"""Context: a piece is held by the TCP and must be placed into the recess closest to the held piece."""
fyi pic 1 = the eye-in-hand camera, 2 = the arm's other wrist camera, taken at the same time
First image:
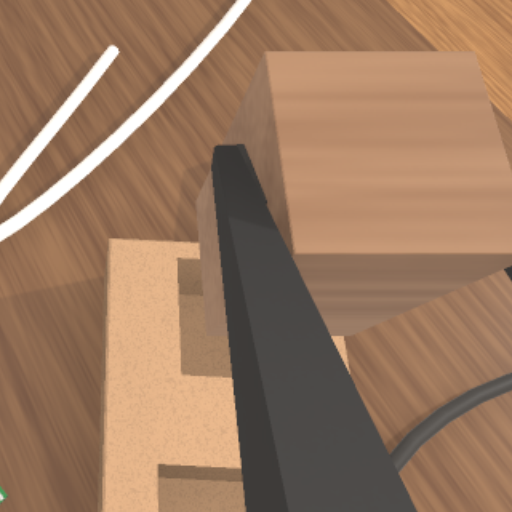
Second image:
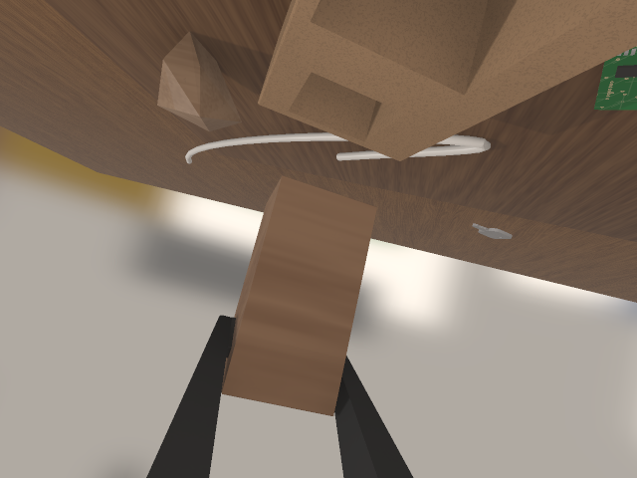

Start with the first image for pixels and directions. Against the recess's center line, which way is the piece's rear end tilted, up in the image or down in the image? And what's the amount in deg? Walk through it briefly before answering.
Tip at (269, 266)
50 mm back along its center line: (332, 203)
If it were straight, that would be at (329, 177)
The difference has a component of 25.9 px down in the image
At about 4.15 px/mm, that's 25.9 / 4.15 = 6.2 mm
Its rear end leans asin(6.2 / 50) = 7° that way, so its tip points up in the image
Final answer: down, 7°

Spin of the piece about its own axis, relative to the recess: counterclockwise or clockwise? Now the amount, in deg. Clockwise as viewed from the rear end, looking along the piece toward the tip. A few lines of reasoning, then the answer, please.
Across its tip, its midline runs from (261, 201) to (278, 336)
Matched to the recess, that would run from (264, 202) to (274, 336)
So it's rolled about 3° counterclockwise
Final answer: counterclockwise, 3°

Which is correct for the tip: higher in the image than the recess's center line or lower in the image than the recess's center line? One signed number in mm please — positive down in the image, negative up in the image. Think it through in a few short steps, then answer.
Tip at (269, 266), recess at (239, 316)
Gap along the axis ≈ 42.9 mm
Pushed straight in, it lands at (236, 314)
Its miss has a component of 1.9 px up in the image
Scale that way ≈ 2.88 px/mm
Offset = 1.9 / 2.88 = 0.7 mm
Final answer: -0.7
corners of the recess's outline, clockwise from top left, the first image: (177, 257), (292, 263), (308, 381), (181, 375)
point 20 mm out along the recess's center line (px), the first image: (253, 296)
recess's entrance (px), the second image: (341, 112)
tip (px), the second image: (317, 204)
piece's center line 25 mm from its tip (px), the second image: (303, 260)
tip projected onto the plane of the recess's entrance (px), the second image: (343, 113)

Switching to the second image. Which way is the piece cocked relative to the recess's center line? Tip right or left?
left

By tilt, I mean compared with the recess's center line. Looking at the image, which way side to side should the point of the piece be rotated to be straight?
Right
